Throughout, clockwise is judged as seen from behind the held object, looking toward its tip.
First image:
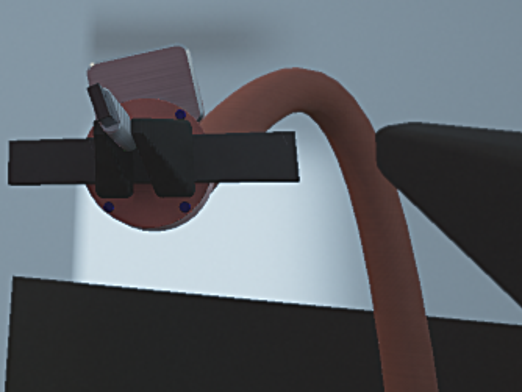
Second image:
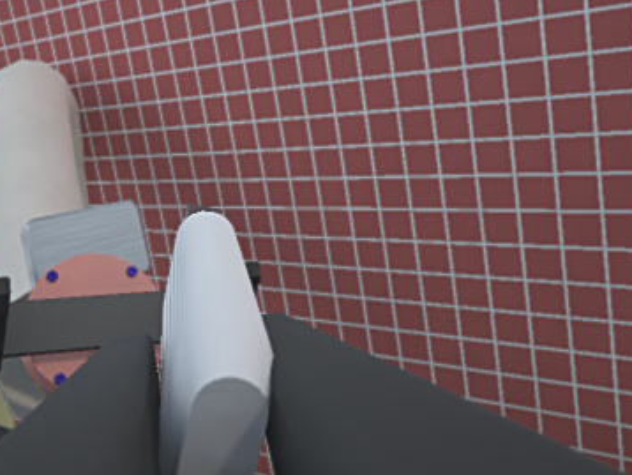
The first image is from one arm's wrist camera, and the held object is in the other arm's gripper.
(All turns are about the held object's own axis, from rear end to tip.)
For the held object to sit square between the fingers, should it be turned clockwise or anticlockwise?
Anticlockwise
